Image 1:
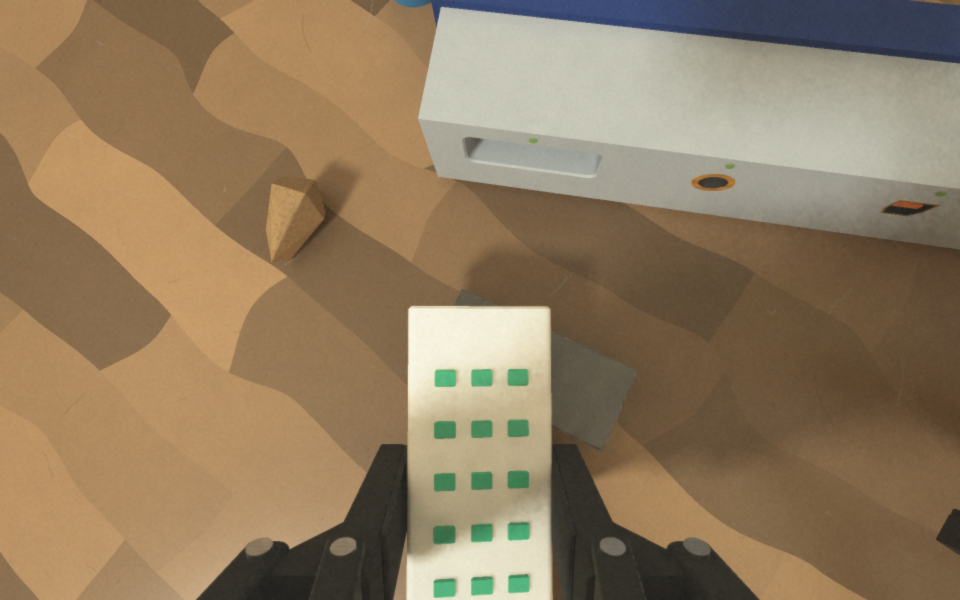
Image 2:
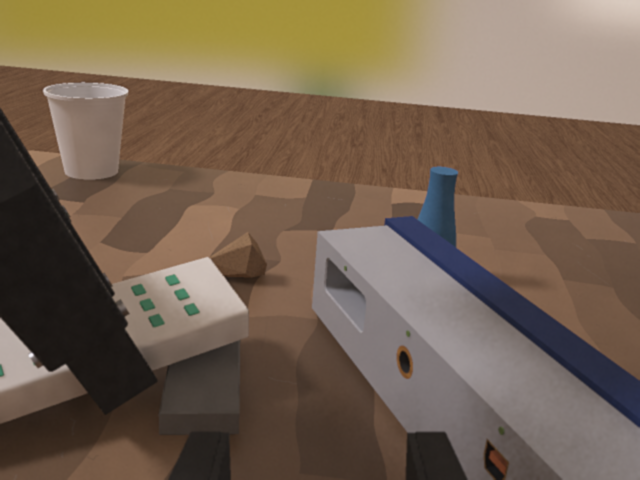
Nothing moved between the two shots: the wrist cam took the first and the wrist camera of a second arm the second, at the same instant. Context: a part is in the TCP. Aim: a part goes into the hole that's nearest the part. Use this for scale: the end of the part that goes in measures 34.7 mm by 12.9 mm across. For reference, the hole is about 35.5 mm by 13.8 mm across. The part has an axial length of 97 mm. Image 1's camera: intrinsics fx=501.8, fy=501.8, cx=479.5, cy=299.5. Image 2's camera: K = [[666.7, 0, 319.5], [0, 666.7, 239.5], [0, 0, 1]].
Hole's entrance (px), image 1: (531, 158)
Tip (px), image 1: (478, 307)
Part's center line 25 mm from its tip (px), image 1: (478, 407)
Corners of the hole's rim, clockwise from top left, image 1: (463, 137), (603, 155), (594, 178), (467, 160)
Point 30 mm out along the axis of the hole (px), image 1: (513, 267)
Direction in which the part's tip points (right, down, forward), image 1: [0.00, -1.00, 0.05]
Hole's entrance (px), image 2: (343, 293)
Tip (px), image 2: (228, 295)
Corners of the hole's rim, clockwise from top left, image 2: (326, 256), (366, 298), (362, 333), (324, 288)
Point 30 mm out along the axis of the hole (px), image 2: (266, 302)
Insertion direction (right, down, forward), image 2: [0.93, -0.08, 0.37]
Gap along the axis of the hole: 41.8 mm
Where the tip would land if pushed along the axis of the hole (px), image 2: (336, 282)
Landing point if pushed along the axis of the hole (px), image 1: (505, 153)
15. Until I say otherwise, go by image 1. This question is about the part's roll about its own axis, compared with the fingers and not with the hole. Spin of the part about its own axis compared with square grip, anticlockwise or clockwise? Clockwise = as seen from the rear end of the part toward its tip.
Clockwise
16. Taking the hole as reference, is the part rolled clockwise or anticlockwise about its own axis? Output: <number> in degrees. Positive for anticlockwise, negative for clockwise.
-11
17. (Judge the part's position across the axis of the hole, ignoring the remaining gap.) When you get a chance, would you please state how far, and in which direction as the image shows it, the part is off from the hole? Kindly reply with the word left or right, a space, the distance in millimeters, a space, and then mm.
left 7.0 mm
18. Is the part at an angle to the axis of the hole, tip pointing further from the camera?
No
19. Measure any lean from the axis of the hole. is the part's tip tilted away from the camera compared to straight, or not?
no
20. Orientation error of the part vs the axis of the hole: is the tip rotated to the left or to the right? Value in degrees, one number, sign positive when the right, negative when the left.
-10
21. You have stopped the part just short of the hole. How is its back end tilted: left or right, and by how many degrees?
Right, 10°
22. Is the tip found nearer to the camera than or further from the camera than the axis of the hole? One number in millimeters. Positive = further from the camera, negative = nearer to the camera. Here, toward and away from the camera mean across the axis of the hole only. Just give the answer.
-0.6
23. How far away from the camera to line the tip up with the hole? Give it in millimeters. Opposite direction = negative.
0.6
